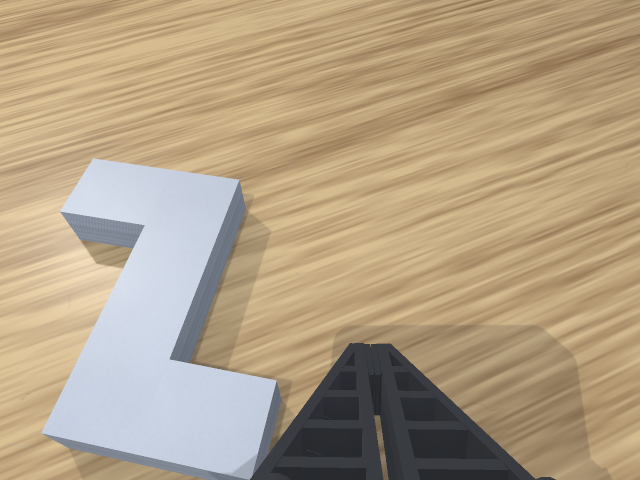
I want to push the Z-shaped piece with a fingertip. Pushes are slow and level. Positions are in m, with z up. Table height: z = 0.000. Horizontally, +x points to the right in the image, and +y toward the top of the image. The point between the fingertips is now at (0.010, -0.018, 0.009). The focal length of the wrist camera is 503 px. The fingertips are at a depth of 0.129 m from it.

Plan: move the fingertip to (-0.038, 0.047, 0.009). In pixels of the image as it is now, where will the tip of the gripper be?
(213, 174)

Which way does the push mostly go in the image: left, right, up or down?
up

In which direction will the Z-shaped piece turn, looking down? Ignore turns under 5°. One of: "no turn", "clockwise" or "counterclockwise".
counterclockwise
